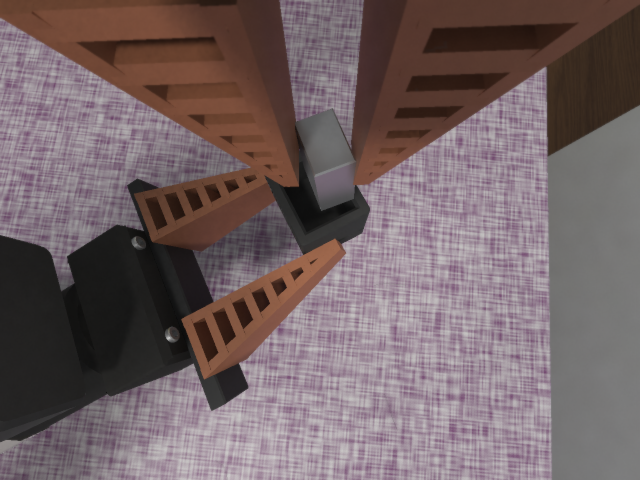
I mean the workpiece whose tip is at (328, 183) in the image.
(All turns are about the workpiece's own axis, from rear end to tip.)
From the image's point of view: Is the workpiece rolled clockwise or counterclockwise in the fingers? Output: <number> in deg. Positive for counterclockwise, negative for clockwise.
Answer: 19
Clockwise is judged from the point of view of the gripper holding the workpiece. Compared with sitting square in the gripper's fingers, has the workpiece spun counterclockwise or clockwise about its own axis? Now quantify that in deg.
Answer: Counterclockwise, 19 degrees
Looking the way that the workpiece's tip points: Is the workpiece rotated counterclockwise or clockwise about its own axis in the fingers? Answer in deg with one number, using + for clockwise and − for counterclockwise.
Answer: -19
